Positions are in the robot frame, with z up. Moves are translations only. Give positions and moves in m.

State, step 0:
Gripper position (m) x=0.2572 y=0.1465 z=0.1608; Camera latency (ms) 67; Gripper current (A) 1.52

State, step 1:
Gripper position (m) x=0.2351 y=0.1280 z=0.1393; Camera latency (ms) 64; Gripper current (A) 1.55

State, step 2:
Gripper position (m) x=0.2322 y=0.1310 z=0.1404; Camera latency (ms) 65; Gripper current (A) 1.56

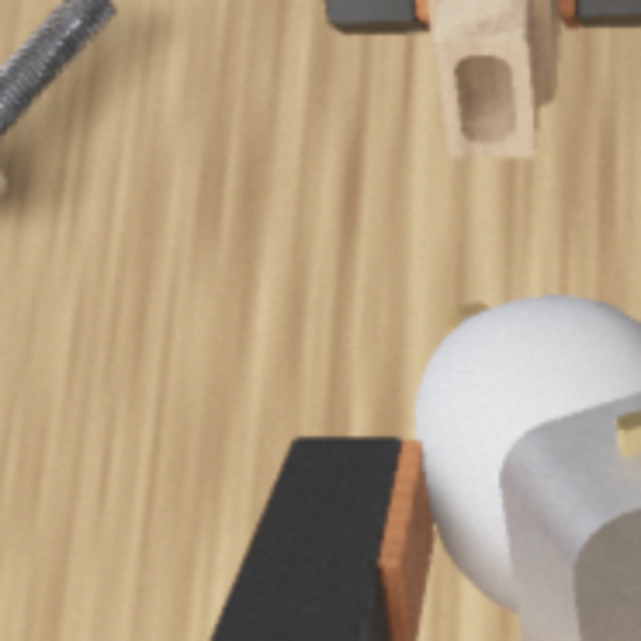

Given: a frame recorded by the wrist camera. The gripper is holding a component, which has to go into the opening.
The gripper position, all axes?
x=0.2322 y=0.1310 z=0.1404
